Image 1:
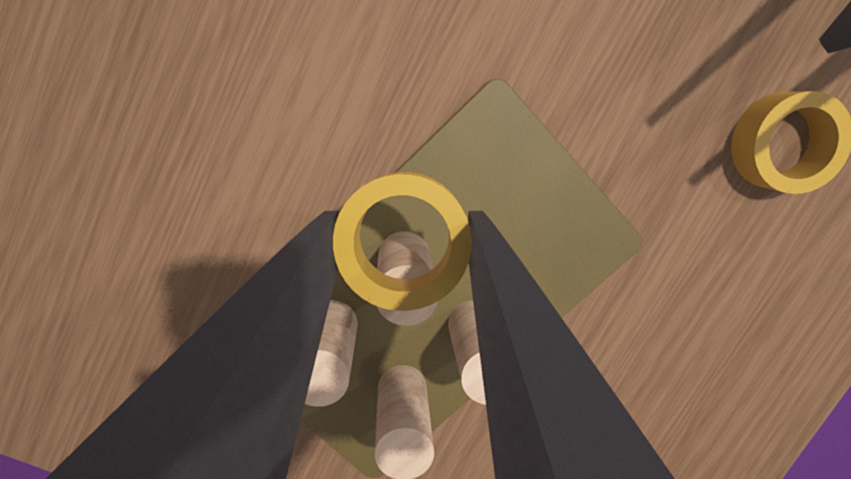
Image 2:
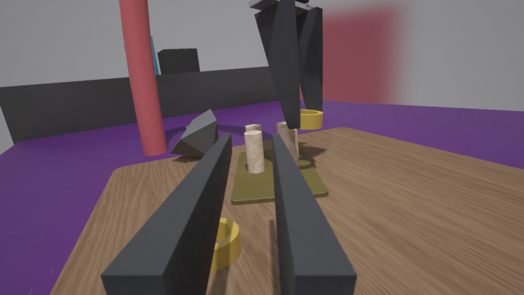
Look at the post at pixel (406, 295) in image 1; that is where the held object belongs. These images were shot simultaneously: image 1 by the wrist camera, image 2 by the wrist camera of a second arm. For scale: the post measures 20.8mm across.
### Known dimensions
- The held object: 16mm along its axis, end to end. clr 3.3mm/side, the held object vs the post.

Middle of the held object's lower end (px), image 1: (404, 235)
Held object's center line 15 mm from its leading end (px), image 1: (402, 243)
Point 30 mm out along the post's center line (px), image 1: (409, 333)
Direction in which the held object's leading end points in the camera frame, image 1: [0.00, -0.16, 0.99]
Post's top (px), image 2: (288, 129)
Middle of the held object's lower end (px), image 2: (304, 126)
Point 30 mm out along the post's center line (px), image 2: (286, 103)
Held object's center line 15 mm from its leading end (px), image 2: (305, 112)
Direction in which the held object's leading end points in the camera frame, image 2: [-0.01, 0.96, 0.29]
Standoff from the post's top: 5.1 mm
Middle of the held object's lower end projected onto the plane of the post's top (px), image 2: (304, 130)
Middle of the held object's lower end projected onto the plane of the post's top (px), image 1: (404, 231)

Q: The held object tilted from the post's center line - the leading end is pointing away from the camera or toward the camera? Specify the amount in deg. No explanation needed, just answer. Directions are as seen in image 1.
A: Away, 5 degrees

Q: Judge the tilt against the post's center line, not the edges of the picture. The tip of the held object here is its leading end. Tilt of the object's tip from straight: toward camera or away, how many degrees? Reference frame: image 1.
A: Away, 5°

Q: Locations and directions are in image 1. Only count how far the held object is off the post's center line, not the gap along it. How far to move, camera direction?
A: 21.6 mm away from the camera.

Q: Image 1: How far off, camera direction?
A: 21.6 mm too close to the camera.

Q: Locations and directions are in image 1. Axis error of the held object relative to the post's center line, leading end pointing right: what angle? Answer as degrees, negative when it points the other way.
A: 3

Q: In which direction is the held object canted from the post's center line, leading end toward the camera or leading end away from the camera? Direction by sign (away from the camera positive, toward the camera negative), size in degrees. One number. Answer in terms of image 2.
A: 0
